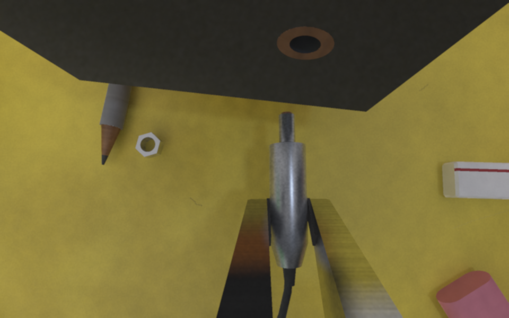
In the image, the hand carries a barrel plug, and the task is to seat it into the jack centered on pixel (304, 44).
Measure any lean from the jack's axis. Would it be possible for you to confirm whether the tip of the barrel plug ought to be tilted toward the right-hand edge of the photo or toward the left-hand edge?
It ought to be tilted toward the right-hand edge.
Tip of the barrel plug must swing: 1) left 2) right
2
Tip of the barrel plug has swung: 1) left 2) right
1
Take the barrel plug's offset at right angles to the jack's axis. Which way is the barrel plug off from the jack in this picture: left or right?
left
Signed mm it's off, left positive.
2.6 mm
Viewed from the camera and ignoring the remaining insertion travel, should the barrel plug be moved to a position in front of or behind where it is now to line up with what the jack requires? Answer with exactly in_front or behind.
in_front
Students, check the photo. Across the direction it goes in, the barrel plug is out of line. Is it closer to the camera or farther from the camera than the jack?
Farther
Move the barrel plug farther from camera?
No
